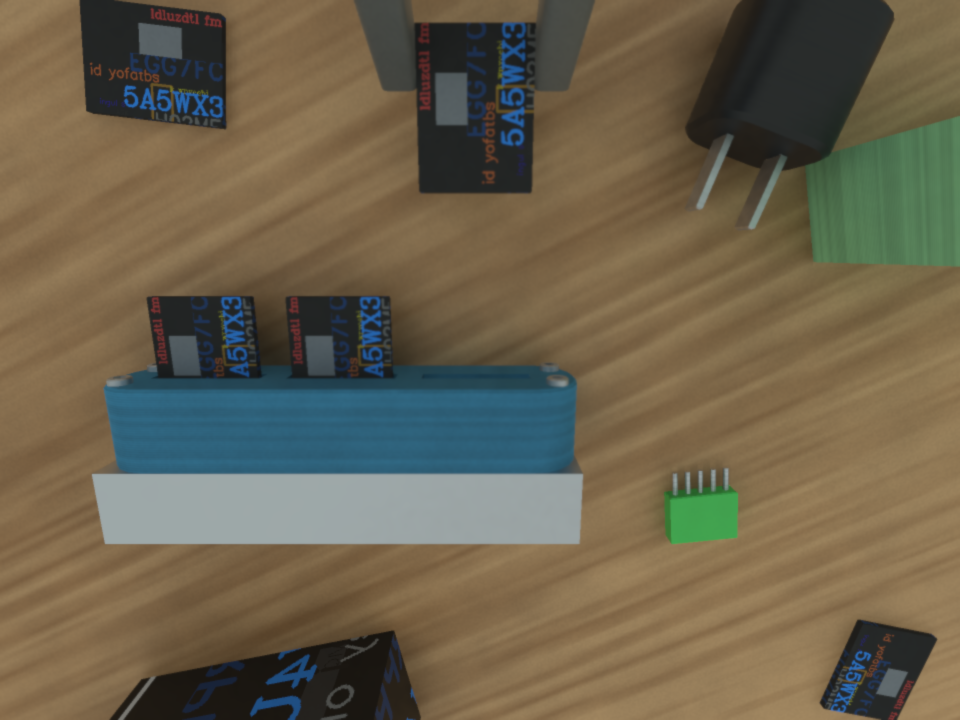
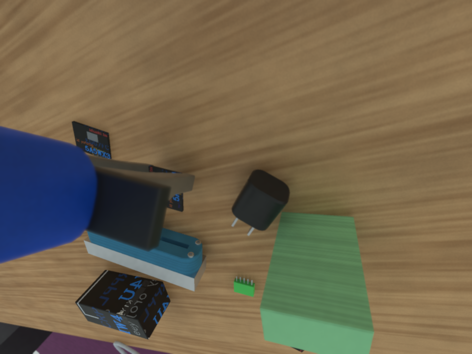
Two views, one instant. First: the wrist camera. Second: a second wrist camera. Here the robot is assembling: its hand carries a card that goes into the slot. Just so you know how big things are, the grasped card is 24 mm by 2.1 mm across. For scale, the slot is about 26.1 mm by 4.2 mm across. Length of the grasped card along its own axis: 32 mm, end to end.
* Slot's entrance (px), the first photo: [476, 376]
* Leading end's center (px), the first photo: [475, 192]
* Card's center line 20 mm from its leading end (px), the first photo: [475, 90]
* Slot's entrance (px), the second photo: [174, 242]
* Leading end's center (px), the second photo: [168, 207]
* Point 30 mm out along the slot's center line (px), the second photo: [172, 215]
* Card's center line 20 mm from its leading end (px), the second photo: [166, 184]
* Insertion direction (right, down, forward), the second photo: [-0.09, 0.85, 0.52]
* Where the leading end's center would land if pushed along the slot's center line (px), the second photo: [171, 246]
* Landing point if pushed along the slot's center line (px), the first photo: [475, 381]
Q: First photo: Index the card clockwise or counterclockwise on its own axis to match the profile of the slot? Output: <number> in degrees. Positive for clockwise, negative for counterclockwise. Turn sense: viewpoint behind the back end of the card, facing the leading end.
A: 0
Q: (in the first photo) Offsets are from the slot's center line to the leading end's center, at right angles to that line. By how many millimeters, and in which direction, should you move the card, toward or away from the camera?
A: 4.9 mm away from the camera
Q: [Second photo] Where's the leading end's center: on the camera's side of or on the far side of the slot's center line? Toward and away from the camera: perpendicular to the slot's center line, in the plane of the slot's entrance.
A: Camera's side
